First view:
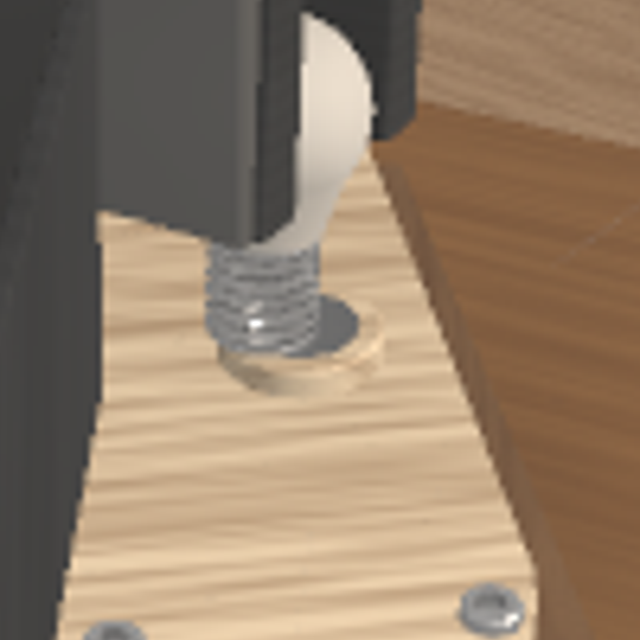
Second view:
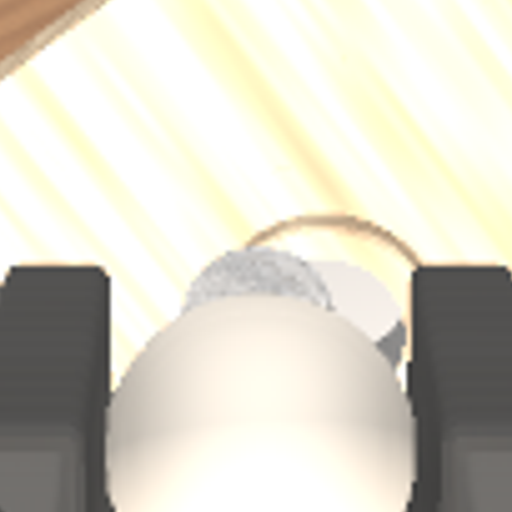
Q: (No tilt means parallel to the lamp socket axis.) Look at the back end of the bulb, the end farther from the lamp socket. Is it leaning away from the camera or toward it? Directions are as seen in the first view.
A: Away
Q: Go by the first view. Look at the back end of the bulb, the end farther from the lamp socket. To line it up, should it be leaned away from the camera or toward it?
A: Toward it
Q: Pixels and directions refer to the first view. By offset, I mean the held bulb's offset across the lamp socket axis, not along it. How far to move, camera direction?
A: 4 mm away from the camera.
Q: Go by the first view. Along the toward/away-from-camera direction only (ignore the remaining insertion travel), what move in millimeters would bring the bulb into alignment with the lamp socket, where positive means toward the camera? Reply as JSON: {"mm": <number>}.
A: {"mm": -4}
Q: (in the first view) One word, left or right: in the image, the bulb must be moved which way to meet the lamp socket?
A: right
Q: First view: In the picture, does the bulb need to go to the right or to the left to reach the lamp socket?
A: It needs to go to the right.
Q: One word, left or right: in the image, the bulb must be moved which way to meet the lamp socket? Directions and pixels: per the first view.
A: right
